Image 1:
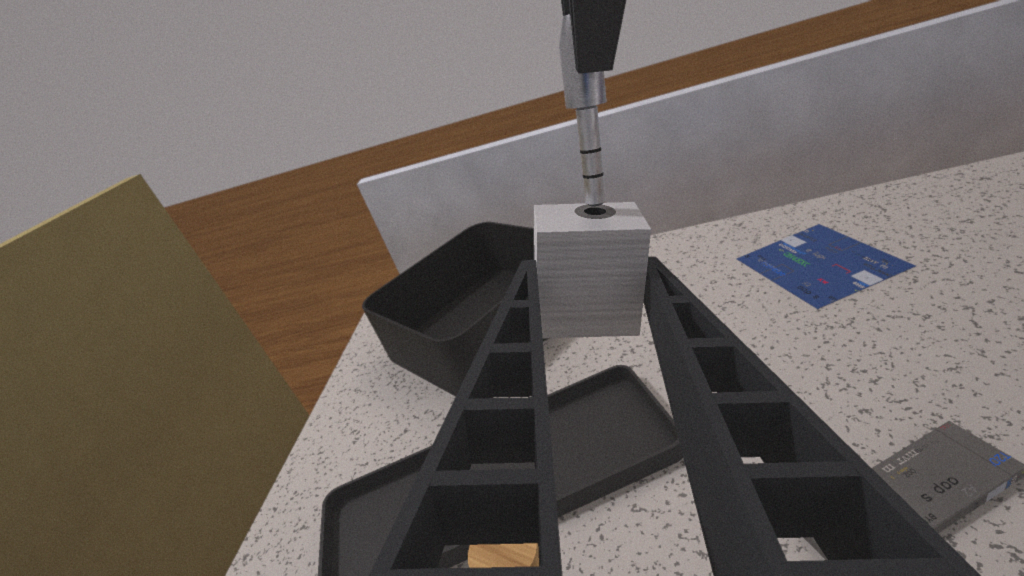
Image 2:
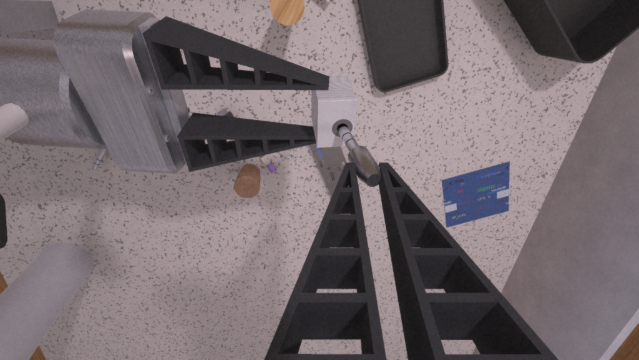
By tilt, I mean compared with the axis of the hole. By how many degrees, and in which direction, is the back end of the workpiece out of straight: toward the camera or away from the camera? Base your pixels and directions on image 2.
5.4°, toward the camera
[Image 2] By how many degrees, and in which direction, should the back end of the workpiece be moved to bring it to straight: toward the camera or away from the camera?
5.4°, away from the camera
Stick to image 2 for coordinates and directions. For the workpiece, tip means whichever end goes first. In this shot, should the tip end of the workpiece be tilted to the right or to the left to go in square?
It should be tilted to the right.
